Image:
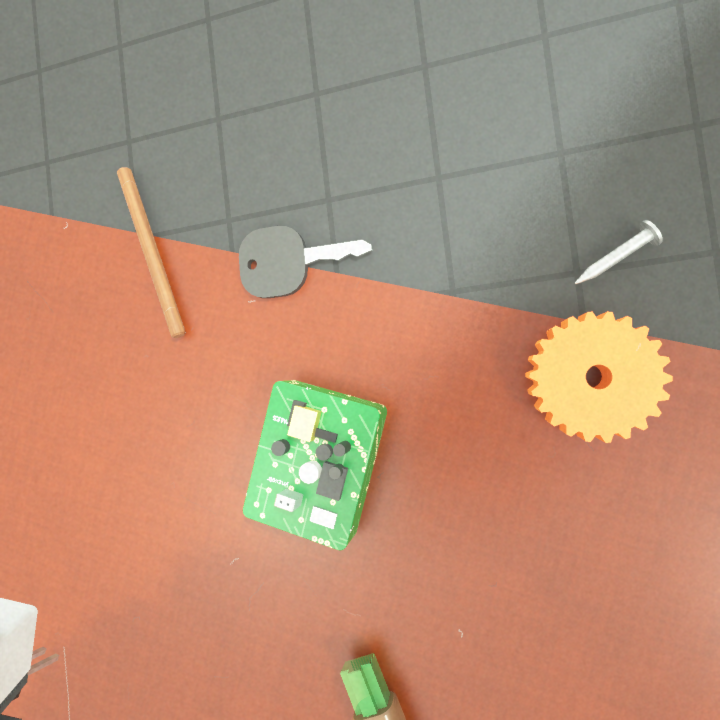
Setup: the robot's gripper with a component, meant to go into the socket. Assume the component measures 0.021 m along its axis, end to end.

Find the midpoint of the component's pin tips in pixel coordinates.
[50, 653]

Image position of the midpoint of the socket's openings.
[284, 503]

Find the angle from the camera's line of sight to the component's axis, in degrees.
44

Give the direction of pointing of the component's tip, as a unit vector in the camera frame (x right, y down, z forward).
[0.20, 0.18, 0.96]

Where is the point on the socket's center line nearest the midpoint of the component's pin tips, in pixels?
[66, 655]

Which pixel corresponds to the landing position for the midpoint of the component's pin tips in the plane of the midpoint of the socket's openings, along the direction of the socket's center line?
[275, 503]
